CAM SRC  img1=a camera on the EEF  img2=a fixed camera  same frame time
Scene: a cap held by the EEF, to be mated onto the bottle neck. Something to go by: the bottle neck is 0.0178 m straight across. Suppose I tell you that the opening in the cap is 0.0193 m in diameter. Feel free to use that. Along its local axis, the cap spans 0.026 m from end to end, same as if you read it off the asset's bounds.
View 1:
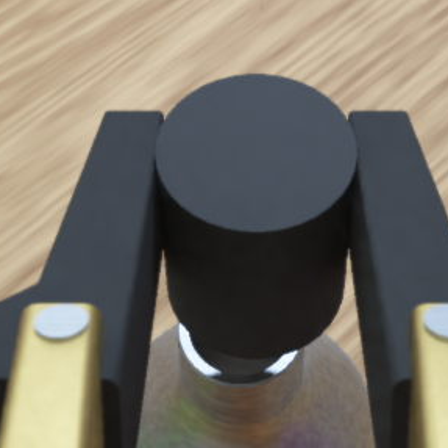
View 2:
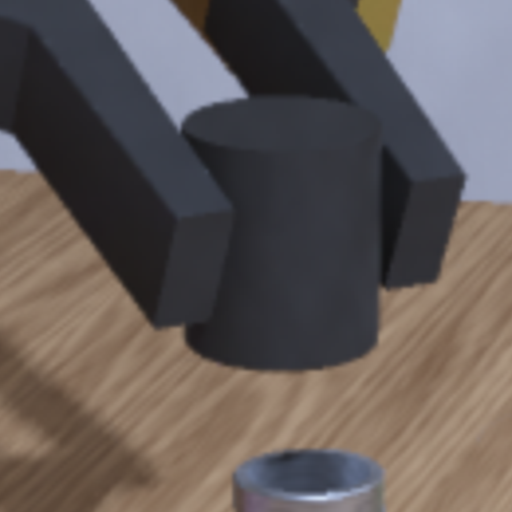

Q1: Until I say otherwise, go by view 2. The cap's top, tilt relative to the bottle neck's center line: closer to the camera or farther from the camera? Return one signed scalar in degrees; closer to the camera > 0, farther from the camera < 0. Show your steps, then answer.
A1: Lower end at (281, 339)
20 mm back along its center line: (281, 174)
If it were straight, that would be at (278, 172)
The difference has a component of 1.7 px closer to the camera
At about 2.22 px/mm, that's 1.7 / 2.22 = 0.8 mm
Its top leans asin(0.8 / 20) = 2° that way, so its lower end points farther from the camera
Final answer: 2
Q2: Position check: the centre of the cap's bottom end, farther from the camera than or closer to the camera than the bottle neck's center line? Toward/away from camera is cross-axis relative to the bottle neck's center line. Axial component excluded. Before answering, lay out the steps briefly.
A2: View 2: lower end at (281, 339), bottle neck at (308, 471)
View 1: lower end at (255, 279), bottle neck at (241, 325)
Let g be the gap along the axis, d the offset away from view 2's camera, and s the offset to the right in view 2
s ≈ -2.9 mm
In view 2 it looks 15.3 mm out along the axis: 0.94 g + 0.33 d = 15.3
In view 1 it looks 5.6 mm out along the axis: 0.48 g - 0.76 d + 0.43 s = 5.6
Solving: g = 15.9 mm, d = 1.0 mm
Final answer: Farther
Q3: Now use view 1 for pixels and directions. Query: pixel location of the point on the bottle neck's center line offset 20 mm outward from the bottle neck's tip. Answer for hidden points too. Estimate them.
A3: (239, 245)
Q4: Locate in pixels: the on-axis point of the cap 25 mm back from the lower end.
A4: (256, 153)
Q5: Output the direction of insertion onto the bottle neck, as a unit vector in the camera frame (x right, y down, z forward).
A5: [0.00, 0.70, 0.72]
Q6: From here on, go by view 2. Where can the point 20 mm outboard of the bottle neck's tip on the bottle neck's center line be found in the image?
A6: (306, 307)
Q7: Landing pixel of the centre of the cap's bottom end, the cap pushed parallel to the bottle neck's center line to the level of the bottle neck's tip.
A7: (284, 469)
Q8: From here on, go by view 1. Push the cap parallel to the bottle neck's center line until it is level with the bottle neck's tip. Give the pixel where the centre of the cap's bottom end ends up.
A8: (255, 341)
